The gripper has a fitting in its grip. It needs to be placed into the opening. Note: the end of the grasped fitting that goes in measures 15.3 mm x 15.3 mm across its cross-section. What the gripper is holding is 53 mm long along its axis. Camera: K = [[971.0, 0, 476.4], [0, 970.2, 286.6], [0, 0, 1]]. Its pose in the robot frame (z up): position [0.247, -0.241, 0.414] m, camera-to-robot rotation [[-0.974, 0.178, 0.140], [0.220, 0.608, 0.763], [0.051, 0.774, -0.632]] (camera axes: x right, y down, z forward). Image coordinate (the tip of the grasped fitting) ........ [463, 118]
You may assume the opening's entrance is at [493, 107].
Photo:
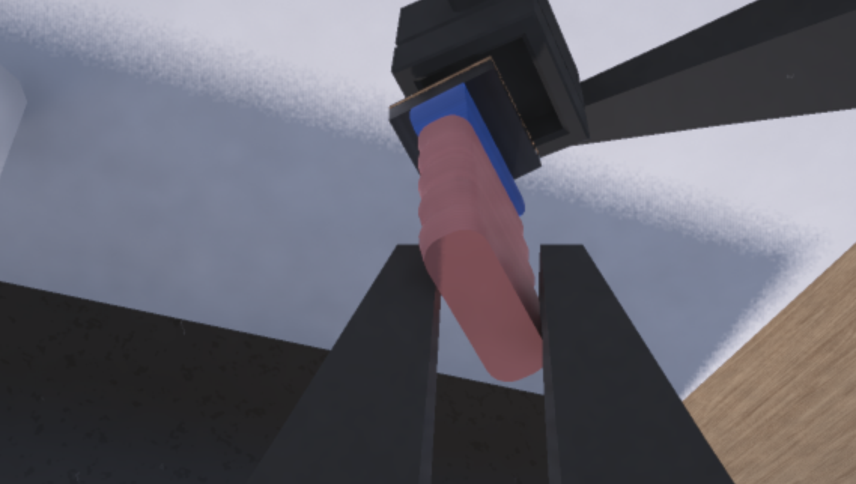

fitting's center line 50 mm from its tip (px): [485, 292]
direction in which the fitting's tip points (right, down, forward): [-0.06, -0.49, 0.87]
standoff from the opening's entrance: 1.5 mm
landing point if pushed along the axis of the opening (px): [463, 113]
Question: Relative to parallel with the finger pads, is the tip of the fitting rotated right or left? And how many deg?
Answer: left, 3.8 deg
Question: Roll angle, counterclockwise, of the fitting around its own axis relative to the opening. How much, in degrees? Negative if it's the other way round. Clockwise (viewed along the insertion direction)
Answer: 1.5
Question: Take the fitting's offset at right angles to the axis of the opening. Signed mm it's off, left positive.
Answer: 4.2 mm
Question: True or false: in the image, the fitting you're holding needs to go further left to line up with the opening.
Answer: False
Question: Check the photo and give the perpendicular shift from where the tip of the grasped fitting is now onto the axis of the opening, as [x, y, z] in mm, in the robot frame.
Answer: [-4.3, 0.0, 0.0]
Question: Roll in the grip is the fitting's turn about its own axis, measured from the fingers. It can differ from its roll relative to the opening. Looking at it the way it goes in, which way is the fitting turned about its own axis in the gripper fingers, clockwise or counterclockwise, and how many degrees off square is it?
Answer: 25.8° counterclockwise
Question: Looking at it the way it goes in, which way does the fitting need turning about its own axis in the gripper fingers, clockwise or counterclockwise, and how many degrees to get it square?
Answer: 25.8° clockwise
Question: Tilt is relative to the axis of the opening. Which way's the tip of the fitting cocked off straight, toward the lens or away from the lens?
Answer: Away
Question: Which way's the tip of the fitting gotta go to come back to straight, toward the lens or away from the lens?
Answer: Toward
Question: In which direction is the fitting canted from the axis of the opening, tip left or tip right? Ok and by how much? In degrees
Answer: left, 3.2 deg
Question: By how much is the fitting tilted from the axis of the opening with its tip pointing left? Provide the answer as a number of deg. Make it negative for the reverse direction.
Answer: 3.2
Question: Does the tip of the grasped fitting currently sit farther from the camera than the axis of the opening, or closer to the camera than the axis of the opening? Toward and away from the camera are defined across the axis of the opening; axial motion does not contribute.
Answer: farther
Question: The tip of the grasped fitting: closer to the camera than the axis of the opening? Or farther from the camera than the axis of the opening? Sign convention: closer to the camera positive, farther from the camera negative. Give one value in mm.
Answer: -1.0
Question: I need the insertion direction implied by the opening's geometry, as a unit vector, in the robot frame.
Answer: [0.00, 0.21, -0.98]
